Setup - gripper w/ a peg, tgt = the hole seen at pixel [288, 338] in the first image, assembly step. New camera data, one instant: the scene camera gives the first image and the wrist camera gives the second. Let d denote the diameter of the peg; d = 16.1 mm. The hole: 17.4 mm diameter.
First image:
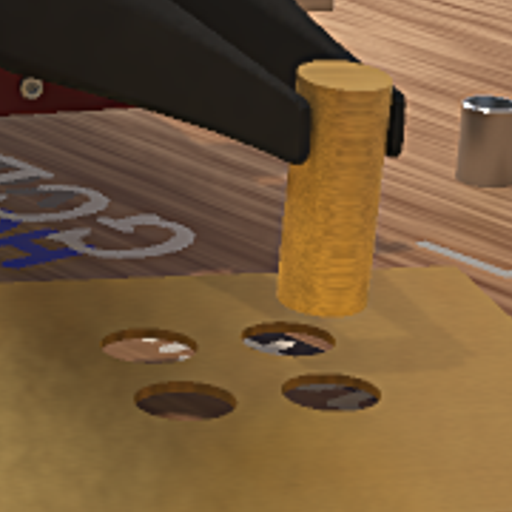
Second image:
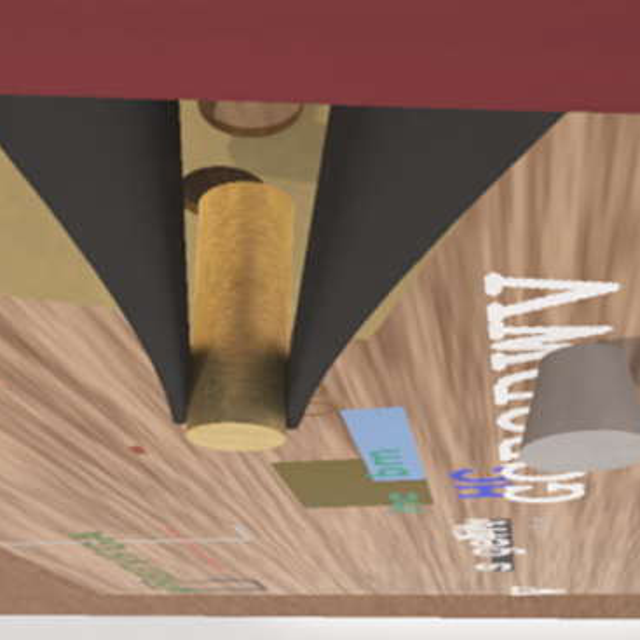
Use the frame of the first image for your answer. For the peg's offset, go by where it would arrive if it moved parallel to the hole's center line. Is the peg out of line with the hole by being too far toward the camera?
Yes

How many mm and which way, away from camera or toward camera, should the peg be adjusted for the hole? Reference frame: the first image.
9.9 mm away from the camera.

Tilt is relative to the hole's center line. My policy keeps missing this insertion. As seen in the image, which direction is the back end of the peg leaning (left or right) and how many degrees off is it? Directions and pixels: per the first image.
Right, 2 degrees

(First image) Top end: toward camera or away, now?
toward

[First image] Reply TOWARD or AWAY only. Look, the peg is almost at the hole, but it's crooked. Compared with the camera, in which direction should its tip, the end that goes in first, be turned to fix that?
TOWARD

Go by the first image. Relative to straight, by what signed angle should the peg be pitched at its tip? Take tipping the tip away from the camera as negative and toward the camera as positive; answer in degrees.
+3°

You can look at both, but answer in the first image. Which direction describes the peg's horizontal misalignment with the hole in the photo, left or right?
Right

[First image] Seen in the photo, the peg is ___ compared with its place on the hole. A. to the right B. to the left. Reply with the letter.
A

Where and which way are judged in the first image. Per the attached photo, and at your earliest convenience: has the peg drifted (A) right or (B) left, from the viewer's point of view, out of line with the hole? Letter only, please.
A
